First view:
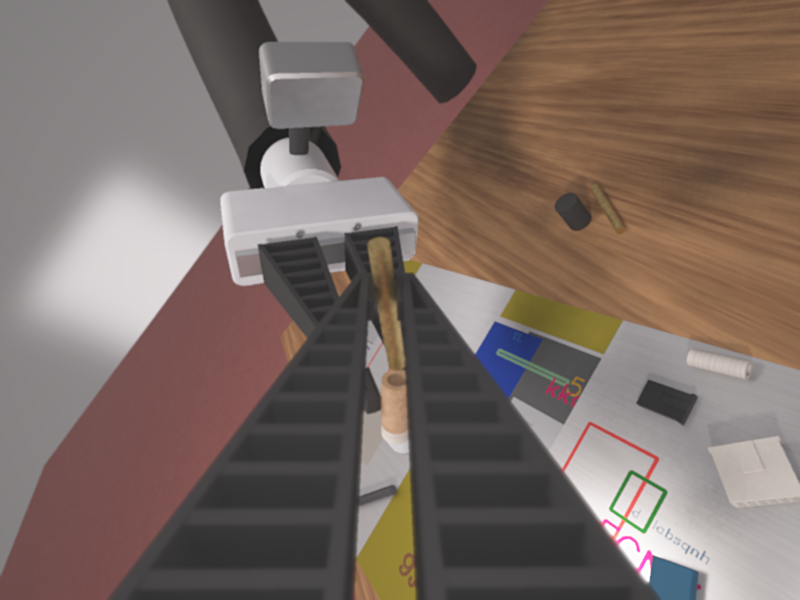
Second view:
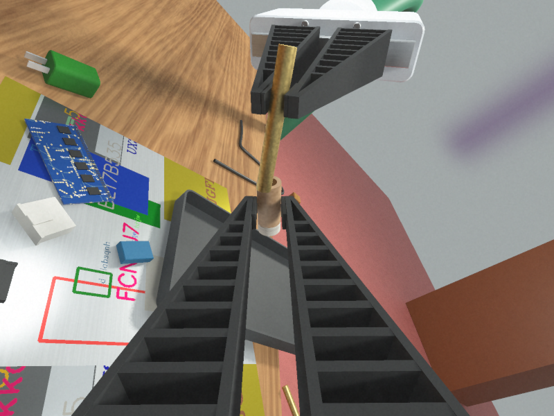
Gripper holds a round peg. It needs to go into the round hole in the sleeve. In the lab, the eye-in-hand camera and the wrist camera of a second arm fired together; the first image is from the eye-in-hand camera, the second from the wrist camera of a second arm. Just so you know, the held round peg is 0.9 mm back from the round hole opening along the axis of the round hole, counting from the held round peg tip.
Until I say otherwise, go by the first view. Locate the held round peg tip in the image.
(396, 364)

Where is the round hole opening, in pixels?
(397, 379)

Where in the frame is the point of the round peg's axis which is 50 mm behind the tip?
(382, 267)

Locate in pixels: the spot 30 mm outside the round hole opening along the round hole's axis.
(398, 316)

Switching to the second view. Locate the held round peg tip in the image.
(263, 189)

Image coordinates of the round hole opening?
(268, 181)

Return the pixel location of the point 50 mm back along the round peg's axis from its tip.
(283, 73)

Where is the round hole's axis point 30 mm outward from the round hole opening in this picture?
(268, 122)

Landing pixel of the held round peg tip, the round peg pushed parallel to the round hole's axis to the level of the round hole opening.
(263, 190)

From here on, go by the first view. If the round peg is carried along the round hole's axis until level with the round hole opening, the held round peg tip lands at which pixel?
(396, 365)

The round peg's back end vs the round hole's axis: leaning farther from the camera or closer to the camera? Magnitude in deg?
Closer, 11 degrees

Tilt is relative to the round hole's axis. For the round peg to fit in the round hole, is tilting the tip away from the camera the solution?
No

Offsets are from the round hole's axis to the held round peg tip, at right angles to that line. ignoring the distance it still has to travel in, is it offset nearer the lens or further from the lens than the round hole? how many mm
further from the lens, 8.1 mm

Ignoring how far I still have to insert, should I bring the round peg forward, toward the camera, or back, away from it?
I should bring it forward.
